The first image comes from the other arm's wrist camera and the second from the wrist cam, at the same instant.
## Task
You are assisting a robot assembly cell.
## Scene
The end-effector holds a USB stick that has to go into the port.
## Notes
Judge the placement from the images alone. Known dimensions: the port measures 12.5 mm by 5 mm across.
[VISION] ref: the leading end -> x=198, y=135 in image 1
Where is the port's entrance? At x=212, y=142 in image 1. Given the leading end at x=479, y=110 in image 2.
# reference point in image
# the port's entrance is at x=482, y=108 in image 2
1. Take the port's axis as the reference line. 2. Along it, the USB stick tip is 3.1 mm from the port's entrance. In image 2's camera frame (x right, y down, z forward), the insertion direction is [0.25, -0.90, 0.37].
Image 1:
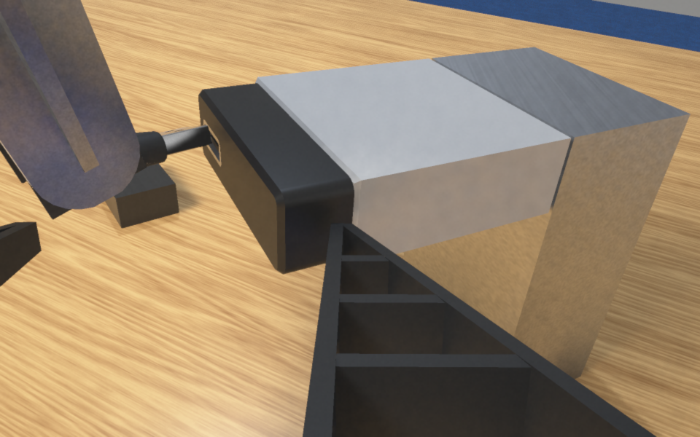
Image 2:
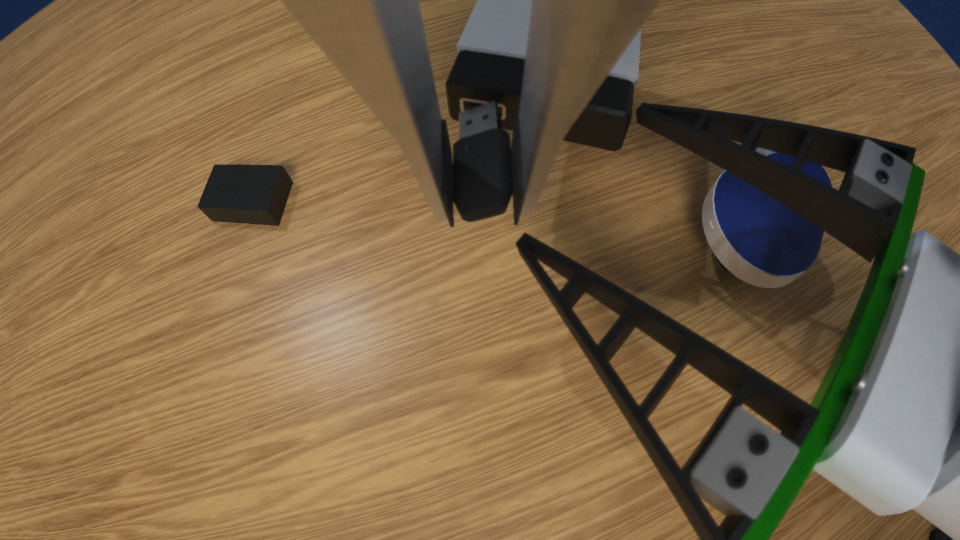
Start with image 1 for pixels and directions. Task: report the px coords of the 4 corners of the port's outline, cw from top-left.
x=204, y=122, x=218, y=144, x=220, y=162, x=206, y=141
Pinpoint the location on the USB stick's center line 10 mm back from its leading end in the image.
x=159, y=144
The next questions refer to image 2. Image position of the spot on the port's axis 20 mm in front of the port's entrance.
x=465, y=158
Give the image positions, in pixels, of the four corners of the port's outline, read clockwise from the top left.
x=462, y=100, x=502, y=106, x=502, y=117, x=463, y=110
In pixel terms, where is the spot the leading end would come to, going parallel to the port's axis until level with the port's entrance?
x=482, y=103
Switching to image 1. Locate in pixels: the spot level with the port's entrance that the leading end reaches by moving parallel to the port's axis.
x=211, y=133
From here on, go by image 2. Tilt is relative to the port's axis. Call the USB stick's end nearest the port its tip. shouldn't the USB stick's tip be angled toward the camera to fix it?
yes
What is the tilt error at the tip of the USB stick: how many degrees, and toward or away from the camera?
6° away from the camera
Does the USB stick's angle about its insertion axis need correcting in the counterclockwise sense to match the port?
No.
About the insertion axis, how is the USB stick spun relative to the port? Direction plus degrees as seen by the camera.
CCW 23°
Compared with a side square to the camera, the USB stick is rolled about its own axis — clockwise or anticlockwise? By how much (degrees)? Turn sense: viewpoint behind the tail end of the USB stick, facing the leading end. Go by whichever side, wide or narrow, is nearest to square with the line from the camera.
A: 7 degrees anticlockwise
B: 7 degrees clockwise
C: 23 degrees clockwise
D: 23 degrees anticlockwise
D
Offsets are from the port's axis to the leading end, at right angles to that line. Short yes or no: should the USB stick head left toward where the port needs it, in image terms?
No
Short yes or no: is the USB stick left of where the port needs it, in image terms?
Yes
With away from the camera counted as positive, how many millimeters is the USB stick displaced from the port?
-2.3 mm
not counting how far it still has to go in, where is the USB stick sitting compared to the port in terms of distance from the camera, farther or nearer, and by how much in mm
nearer, 2.3 mm
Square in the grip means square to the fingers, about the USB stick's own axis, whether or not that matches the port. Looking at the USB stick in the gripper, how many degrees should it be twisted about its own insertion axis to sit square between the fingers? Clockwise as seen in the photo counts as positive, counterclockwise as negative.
23°
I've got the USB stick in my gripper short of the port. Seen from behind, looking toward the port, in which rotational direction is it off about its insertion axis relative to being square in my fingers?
Counter-clockwise
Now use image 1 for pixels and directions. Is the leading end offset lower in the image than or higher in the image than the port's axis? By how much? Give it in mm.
2.2 mm higher
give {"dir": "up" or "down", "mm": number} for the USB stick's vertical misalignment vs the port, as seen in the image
{"dir": "up", "mm": 2.2}
